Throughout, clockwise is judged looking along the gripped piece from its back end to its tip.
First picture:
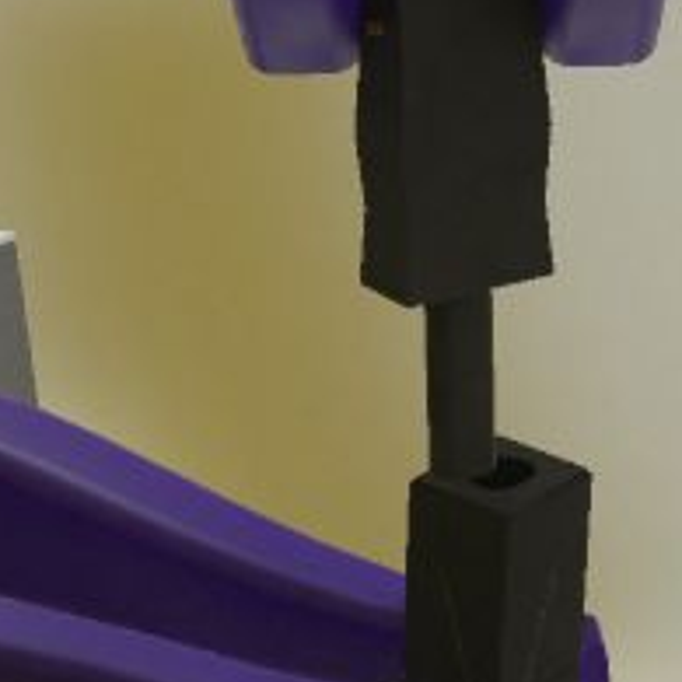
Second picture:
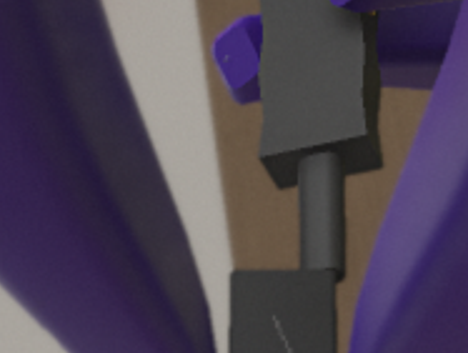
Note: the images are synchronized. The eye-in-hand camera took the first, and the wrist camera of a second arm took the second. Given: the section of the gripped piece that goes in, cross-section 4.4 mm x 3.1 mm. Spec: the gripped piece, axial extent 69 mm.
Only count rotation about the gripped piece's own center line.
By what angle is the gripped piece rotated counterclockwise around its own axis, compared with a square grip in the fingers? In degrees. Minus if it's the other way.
32
